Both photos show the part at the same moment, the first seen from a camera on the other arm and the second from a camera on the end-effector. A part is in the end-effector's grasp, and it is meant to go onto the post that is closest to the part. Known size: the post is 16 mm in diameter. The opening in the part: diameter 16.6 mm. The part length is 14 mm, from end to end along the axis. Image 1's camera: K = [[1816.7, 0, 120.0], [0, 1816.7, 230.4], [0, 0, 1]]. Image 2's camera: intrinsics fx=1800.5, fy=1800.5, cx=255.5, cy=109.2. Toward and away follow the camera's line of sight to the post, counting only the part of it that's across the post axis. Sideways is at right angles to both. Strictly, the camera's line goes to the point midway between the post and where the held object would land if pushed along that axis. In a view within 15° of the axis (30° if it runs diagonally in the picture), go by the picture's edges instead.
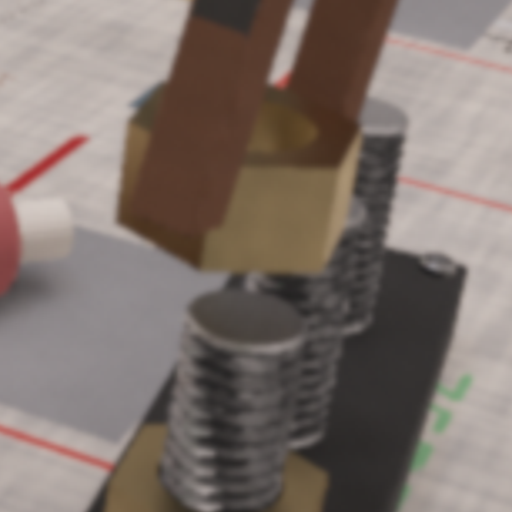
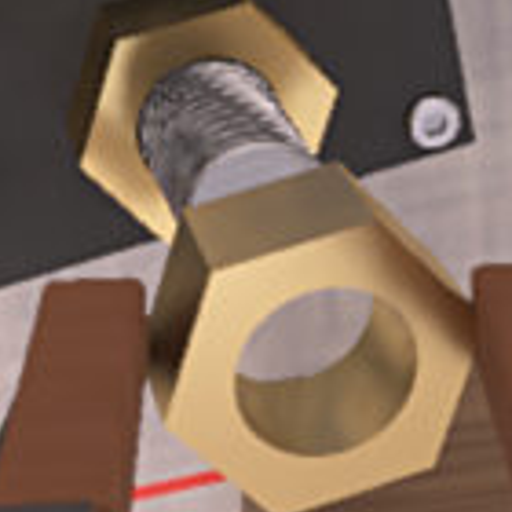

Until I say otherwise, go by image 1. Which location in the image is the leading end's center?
(231, 225)

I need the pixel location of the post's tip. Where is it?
(246, 316)

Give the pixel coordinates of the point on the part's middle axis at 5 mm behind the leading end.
(237, 188)

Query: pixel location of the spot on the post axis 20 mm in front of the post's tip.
(270, 170)

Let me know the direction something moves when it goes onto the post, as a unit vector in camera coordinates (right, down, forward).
[-0.11, 0.89, 0.43]

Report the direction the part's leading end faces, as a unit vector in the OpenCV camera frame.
[-0.11, 0.89, 0.43]

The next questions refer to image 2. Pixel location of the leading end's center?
(288, 303)

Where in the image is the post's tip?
(260, 215)

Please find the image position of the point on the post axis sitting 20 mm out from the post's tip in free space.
(313, 307)

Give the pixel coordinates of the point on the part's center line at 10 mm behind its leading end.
(316, 354)

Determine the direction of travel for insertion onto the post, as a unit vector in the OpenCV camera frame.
[-0.23, -0.35, 0.91]

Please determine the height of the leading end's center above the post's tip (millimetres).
11.3

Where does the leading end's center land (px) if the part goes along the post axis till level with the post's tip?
(259, 252)

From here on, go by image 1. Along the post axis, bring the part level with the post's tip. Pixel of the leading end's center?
(218, 306)

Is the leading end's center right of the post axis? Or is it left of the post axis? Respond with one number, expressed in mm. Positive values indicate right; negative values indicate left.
-3.6

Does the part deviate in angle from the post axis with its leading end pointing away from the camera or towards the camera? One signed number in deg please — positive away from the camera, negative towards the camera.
0

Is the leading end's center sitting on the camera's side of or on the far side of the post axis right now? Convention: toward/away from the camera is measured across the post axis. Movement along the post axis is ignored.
far side

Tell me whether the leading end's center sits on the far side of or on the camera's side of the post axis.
far side

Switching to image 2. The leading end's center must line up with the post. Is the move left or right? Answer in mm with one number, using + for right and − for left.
+1.8

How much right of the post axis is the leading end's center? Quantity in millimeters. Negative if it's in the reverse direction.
-1.8
